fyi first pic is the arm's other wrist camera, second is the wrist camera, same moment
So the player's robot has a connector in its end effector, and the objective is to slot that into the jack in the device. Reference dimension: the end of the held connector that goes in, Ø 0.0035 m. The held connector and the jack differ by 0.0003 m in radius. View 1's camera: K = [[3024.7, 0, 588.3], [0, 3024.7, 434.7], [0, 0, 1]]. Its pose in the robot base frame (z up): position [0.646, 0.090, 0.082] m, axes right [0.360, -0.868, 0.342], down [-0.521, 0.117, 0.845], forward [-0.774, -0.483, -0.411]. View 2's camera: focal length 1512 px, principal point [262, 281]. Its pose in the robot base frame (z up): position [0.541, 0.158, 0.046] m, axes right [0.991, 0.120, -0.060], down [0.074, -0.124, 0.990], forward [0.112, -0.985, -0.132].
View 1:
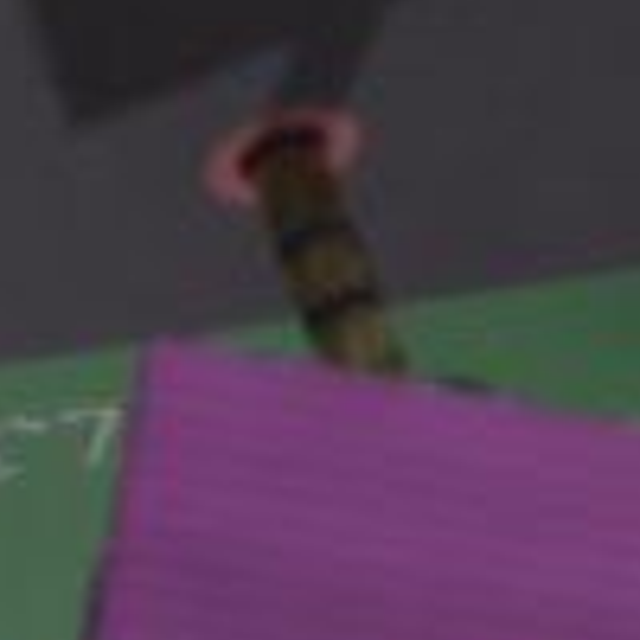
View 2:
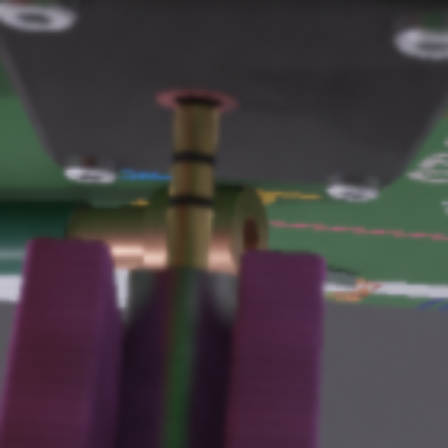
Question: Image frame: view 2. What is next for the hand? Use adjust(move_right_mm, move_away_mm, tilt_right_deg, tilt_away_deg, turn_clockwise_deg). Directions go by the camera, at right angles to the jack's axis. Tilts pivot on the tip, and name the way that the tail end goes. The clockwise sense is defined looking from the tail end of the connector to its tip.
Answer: adjust(0.0, 0.0, 0, 0, 0)
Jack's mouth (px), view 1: [283, 154]
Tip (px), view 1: [286, 160]
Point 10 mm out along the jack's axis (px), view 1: [356, 351]
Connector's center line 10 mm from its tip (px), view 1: [359, 357]
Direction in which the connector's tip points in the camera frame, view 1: [-0.34, -0.85, 0.41]
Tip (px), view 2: [197, 105]
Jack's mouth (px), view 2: [197, 101]
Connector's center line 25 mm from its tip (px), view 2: [176, 413]
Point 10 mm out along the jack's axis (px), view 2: [189, 222]
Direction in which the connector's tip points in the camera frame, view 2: [0.06, -0.99, 0.13]
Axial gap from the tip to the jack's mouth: 0.3 mm
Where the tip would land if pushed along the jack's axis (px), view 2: [197, 101]
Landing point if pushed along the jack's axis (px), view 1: [284, 154]
